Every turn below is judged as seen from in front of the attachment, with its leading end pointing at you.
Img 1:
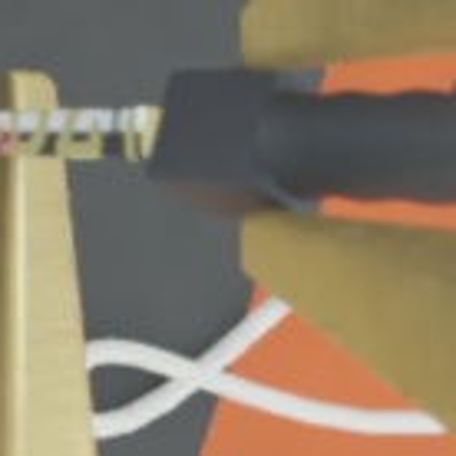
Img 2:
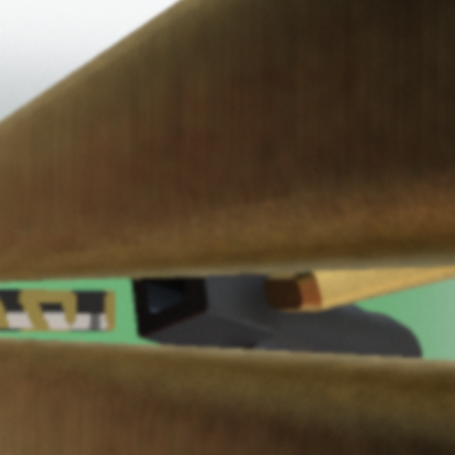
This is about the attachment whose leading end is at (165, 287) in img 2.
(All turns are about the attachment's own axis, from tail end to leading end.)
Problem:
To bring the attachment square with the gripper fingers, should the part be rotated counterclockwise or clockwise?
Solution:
clockwise
